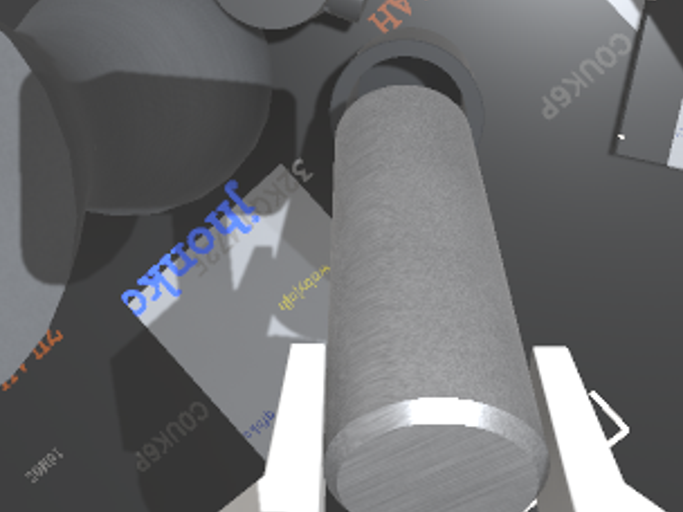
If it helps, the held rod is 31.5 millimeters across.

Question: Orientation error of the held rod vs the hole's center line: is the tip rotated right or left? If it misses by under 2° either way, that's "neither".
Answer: left
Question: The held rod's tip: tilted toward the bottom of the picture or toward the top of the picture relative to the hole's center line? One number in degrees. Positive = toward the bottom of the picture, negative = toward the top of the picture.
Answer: -23.5
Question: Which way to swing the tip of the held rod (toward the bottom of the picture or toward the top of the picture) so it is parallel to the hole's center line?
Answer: down
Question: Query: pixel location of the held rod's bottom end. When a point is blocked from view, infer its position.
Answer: [402, 136]
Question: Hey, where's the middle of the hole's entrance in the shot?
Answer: [405, 115]
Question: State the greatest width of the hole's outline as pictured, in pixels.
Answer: 121 px
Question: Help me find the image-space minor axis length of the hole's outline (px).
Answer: 117 px
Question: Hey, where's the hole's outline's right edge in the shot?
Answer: [466, 117]
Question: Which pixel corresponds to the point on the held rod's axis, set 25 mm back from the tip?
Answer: [409, 211]
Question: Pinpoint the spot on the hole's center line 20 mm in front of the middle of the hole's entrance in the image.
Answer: [402, 132]
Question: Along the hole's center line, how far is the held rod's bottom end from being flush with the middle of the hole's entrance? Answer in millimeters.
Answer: Unclear from nearly end-on: probably 13 to 34 mm. A look from the side would settle it.
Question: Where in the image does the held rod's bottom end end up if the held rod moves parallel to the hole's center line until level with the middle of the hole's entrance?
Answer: [406, 115]
